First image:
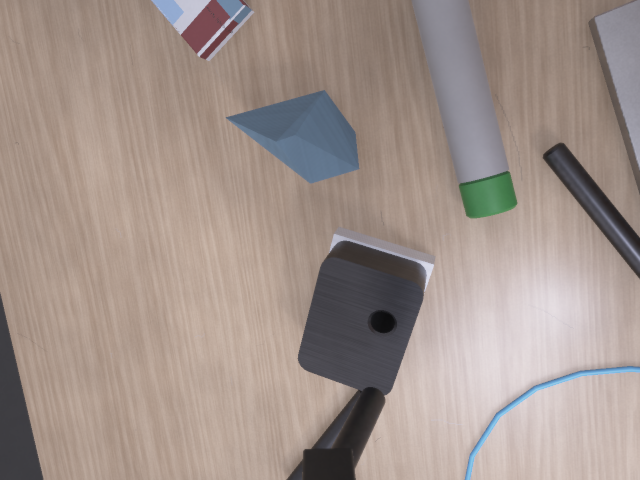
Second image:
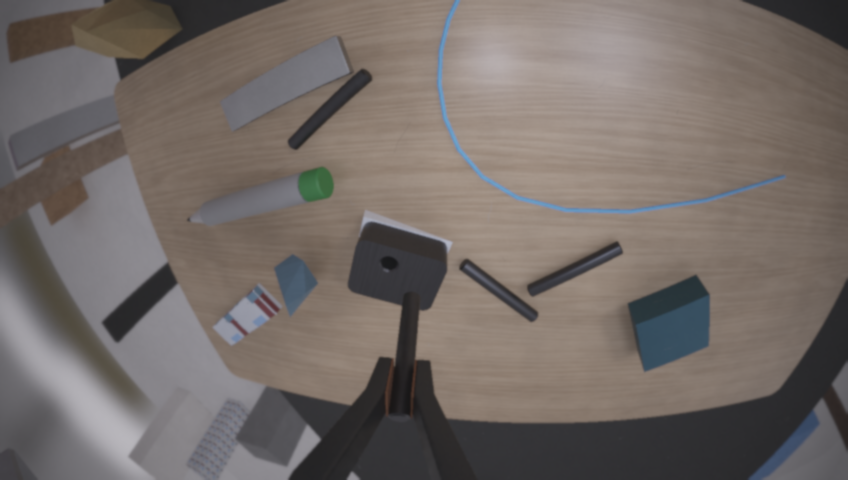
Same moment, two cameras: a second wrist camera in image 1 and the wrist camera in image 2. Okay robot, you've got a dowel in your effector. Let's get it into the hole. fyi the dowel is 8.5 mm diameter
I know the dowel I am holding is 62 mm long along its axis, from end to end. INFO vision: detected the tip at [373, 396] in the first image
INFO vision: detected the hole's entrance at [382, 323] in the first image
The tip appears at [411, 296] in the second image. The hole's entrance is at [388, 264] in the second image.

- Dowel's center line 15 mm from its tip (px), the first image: [359, 424]
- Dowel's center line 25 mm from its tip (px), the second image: [407, 339]
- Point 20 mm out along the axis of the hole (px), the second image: [383, 288]
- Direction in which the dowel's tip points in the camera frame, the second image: [0.06, -0.65, 0.76]
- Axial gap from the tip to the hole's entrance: 25.1 mm
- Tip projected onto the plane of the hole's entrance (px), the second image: [415, 264]
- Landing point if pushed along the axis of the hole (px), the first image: [383, 357]
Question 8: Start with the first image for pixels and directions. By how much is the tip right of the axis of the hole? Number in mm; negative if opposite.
4.0
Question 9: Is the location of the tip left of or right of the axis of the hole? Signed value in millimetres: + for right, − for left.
4.0
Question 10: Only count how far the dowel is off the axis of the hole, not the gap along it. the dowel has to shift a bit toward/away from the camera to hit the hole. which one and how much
toward, 13.9 mm
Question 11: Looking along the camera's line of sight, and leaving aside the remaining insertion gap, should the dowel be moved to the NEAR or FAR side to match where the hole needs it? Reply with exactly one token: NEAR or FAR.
NEAR
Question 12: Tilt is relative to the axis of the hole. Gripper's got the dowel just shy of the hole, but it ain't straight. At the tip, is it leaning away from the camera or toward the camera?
Toward
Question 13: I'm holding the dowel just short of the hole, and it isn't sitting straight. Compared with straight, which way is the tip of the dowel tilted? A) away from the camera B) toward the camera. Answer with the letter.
B
